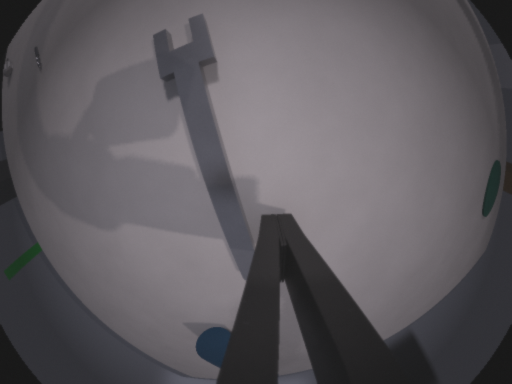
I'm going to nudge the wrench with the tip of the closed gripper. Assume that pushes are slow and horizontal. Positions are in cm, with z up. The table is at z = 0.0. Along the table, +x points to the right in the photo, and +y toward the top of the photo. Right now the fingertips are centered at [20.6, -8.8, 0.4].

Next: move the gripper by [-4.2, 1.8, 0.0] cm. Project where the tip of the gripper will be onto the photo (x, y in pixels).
[199, 202]

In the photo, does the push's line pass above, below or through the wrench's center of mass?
Below it

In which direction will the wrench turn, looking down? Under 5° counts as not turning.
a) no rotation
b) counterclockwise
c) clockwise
c

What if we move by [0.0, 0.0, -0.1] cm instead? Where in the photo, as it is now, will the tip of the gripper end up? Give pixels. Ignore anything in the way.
[276, 231]

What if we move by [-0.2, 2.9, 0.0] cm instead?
[274, 183]

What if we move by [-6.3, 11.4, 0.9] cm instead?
[154, 29]

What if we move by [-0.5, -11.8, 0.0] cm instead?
[262, 330]

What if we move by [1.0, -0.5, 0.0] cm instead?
[292, 238]
